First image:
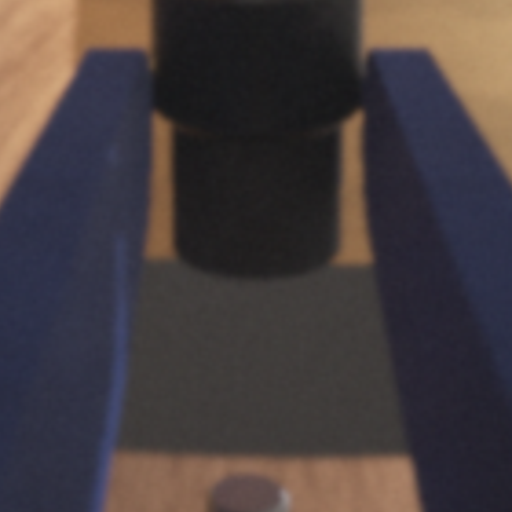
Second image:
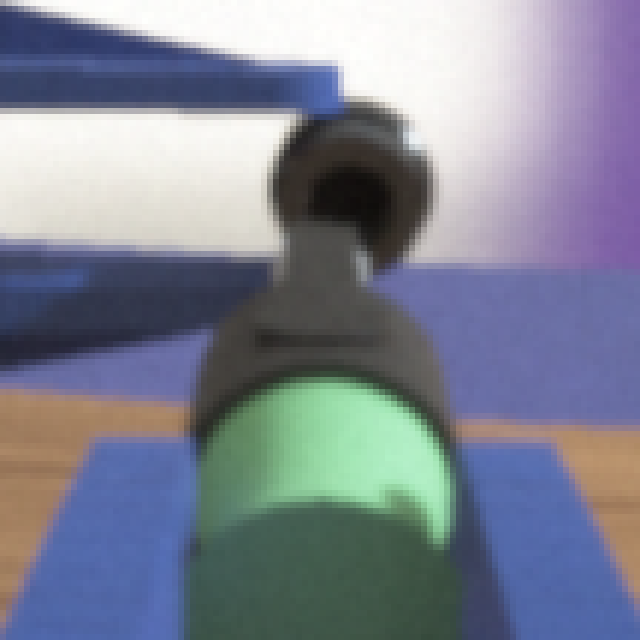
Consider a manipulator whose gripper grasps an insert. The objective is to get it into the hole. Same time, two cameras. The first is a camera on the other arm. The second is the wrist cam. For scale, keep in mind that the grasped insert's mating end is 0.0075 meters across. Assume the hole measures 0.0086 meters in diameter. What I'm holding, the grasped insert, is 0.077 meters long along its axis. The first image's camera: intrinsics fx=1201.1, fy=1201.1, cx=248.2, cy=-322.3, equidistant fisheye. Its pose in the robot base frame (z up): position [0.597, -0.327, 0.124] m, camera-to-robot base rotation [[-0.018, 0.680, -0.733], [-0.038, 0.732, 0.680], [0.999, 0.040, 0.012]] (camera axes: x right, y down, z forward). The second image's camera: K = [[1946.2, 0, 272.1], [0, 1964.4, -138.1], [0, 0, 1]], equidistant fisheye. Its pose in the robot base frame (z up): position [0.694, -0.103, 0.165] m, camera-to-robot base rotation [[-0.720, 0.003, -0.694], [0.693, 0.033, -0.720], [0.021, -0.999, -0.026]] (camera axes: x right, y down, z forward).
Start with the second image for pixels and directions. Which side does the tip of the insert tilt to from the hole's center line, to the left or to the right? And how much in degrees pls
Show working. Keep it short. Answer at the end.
Tip at [319, 265]
50 mm back along its center line: [320, 453]
If it were straight, that would be at [304, 428]
The difference has a component of 16.2 px to the right
At about 17.27 px/mm, that's 16.2 / 17.27 = 0.9 mm
Its tail end leans asin(0.9 / 50) = 1° that way, so its tip points to the left
Final answer: Left, 1°
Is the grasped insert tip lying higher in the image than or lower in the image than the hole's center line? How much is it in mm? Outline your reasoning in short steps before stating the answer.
Tip at [319, 265], hole at [351, 209]
Gap along the axis ≈ 24.4 mm
Pushed straight in, it lands at [323, 216]
Its miss has a component of 7.7 px toward the bottom of the picture
Scale that way ≈ 10.38 px/mm
Offset = 7.7 / 10.38 = 0.7 mm
Final answer: Lower, 0.7 mm
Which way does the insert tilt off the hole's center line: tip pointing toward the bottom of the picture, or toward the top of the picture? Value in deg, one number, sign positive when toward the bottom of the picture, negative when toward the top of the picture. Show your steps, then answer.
Tip at [319, 265]
50 mm back along its center line: [320, 453]
If it were straight, that would be at [304, 428]
The difference has a component of 24.9 px toward the bottom of the picture
At about 16.52 px/mm, that's 24.9 / 16.52 = 1.5 mm
Its tail end leans asin(1.5 / 50) = 2° that way, so its tip points toward the top of the picture
Final answer: -2
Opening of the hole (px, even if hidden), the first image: [256, 244]
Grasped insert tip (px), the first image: [247, 493]
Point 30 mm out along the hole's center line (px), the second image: [350, 269]
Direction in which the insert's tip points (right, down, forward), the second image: [0.02, -0.02, 1.00]
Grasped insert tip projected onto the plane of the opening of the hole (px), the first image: [247, 257]
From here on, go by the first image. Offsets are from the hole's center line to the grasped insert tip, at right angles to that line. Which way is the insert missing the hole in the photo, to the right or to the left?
It's missing it to the left.
